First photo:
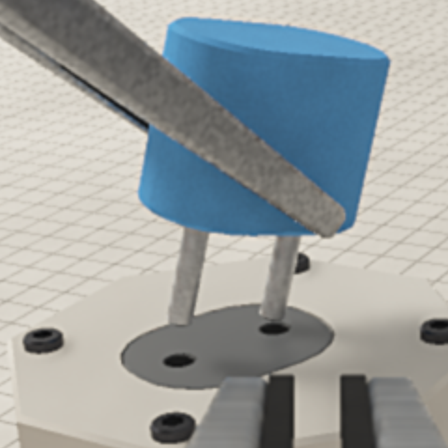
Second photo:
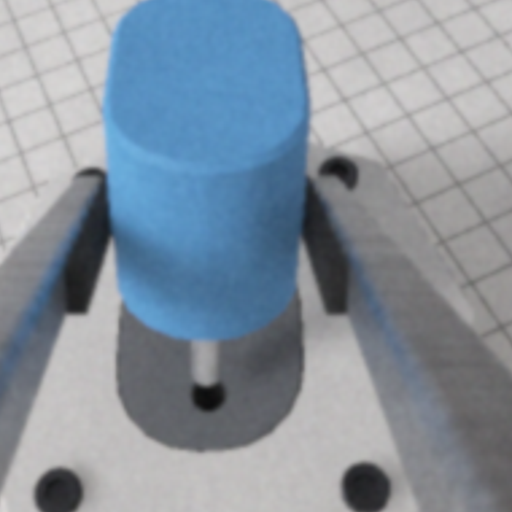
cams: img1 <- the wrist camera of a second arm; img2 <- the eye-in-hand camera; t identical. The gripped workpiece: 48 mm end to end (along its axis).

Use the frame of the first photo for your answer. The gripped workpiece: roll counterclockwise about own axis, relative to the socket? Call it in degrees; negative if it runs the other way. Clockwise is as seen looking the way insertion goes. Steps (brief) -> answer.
Across its tip, its midline runs from (168, 323) to (281, 317)
Matched to the socket, that would run from (167, 322) to (282, 317)
So it's rolled about 1° counterclockwise
=> 1
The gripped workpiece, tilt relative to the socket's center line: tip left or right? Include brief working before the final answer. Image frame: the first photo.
Tip at (226, 320)
30 mm back along its center line: (260, 147)
If it were straight, that would be at (211, 148)
The difference has a component of 49.1 px right
At about 6.23 px/mm, that's 49.1 / 6.23 = 7.9 mm
Its top leans asin(7.9 / 30) = 15° that way, so its tip points left
=> left
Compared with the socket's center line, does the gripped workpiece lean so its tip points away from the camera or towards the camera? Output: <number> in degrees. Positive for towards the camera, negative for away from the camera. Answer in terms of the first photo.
3
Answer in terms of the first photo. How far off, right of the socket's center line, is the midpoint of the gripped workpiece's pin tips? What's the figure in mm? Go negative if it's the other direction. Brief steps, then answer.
Tip at (226, 320), socket at (228, 344)
Gap along the axis ≈ 4.3 mm
Pushed straight in, it lands at (228, 344)
Its miss has a component of 0.0 px right
Scale that way ≈ 5.98 px/mm
Offset = 0.0 / 5.98 = 0.0 mm
=> 0.0
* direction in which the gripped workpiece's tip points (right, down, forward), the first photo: [-0.20, 0.94, 0.27]
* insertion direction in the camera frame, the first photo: [0.06, 0.94, 0.35]
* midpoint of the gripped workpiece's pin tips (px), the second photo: (206, 322)
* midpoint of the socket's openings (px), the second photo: (209, 334)
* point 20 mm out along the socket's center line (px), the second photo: (196, 273)
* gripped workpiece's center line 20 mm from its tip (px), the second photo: (206, 228)
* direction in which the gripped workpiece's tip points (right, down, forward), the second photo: [0.00, 0.80, 0.60]
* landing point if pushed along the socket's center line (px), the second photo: (209, 334)
